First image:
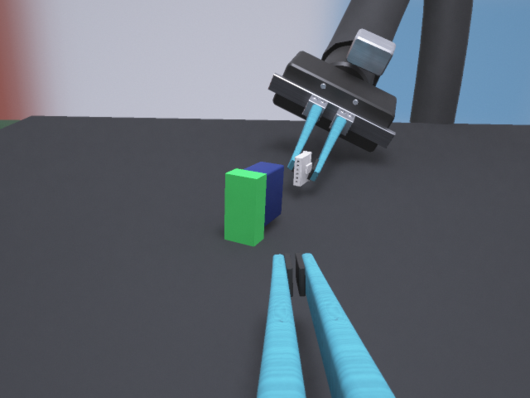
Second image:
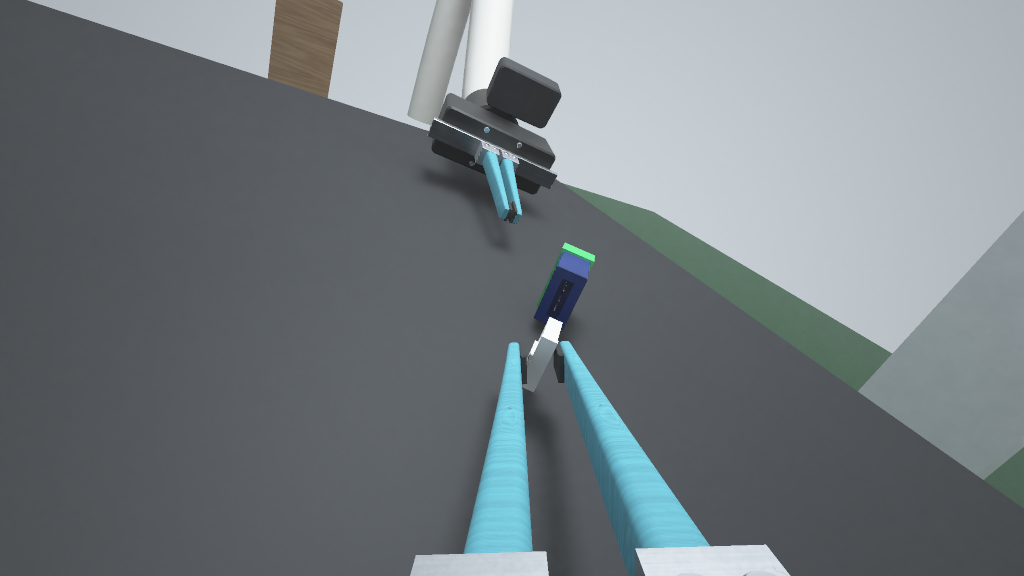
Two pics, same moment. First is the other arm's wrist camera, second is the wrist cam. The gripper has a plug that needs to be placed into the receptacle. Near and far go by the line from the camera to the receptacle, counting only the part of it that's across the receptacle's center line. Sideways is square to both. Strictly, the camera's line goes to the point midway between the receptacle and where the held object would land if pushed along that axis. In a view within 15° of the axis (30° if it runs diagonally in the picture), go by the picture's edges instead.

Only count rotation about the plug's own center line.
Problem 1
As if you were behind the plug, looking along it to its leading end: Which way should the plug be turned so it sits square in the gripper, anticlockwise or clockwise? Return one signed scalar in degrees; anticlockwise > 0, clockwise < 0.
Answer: 23
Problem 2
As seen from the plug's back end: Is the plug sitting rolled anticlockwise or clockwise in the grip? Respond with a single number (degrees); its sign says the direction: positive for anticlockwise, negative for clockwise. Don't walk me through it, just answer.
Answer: -23
